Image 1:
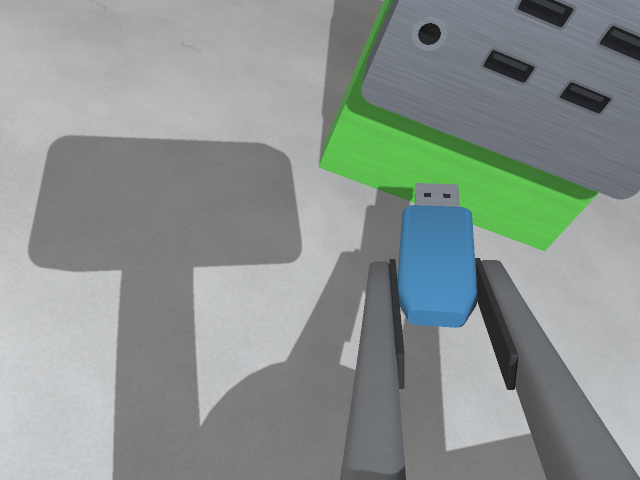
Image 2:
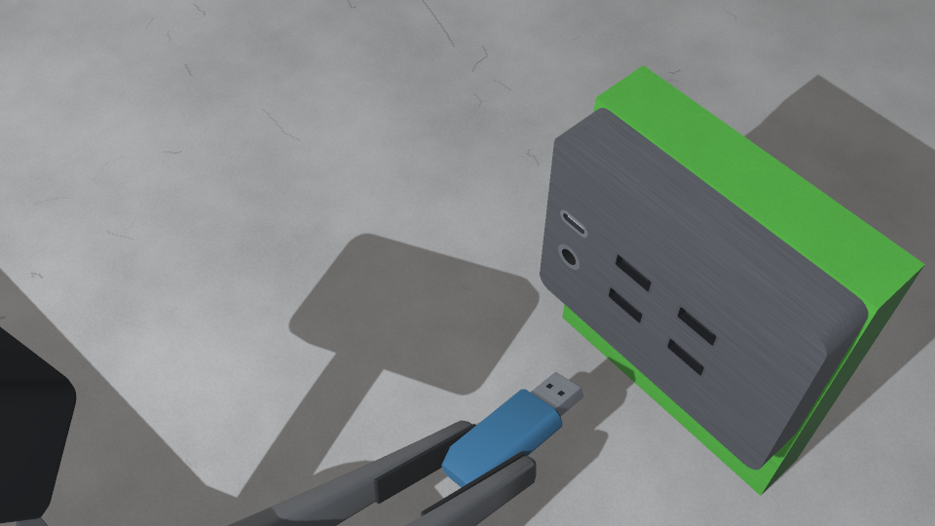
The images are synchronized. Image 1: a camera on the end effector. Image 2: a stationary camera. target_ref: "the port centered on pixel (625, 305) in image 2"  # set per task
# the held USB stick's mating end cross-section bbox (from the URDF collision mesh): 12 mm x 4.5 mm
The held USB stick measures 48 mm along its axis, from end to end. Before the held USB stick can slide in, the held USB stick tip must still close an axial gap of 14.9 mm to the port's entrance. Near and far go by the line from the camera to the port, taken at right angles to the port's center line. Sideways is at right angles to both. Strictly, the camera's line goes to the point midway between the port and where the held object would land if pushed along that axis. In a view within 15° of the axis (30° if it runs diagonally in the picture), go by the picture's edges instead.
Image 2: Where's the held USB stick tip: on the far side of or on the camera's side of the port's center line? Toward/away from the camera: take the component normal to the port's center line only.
far side

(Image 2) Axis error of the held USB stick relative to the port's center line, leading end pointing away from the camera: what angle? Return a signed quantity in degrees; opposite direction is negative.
0

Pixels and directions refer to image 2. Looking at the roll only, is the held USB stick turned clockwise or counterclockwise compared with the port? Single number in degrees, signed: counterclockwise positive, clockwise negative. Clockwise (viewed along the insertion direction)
23
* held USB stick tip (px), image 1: (436, 189)
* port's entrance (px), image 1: (508, 66)
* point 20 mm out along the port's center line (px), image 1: (516, 104)
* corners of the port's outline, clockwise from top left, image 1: (492, 49), (535, 67), (524, 83), (482, 66)
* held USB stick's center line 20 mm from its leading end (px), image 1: (436, 235)
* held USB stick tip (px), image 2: (569, 384)
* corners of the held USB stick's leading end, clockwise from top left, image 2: (555, 371), (581, 387), (584, 397), (558, 381)
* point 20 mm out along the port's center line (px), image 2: (576, 344)
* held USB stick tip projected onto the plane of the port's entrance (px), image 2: (602, 356)
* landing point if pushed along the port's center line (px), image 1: (436, 159)

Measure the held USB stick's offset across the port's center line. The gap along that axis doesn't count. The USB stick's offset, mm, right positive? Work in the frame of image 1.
-21.8 mm

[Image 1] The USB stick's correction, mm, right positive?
21.8 mm
